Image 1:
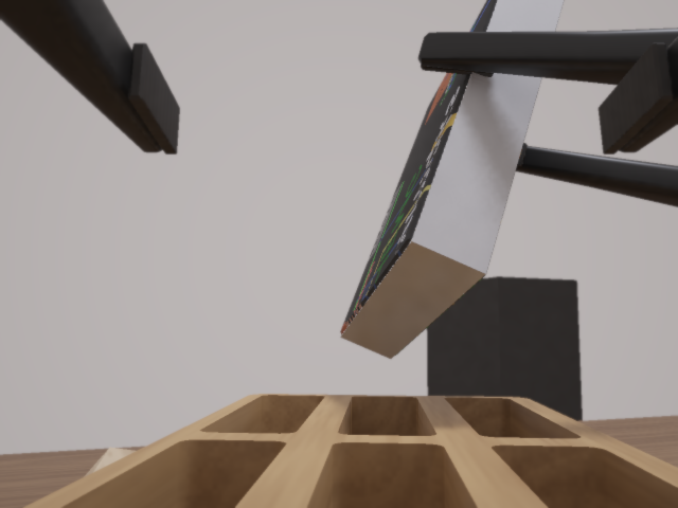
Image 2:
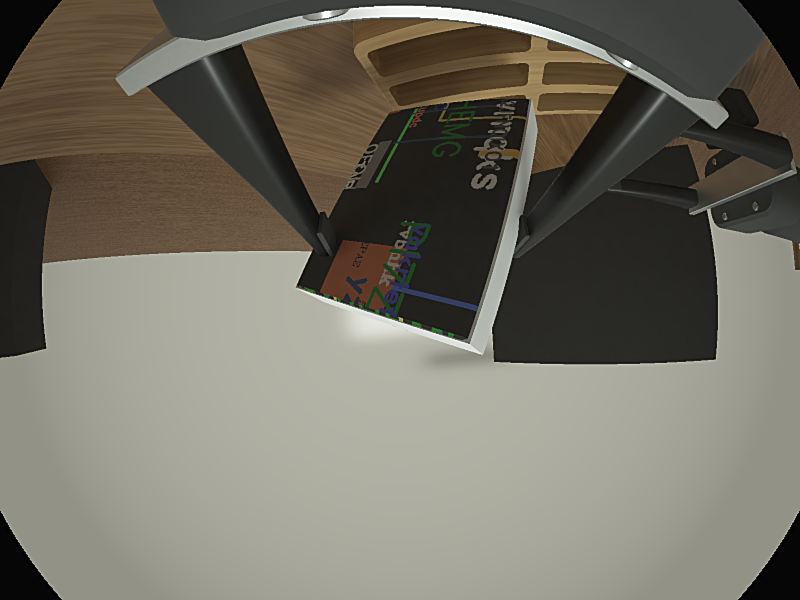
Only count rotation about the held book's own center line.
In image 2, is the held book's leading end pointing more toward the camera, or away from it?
Away
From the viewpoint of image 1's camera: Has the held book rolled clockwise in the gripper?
Yes
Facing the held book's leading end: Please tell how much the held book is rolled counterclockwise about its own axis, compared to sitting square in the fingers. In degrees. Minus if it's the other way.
-29.4
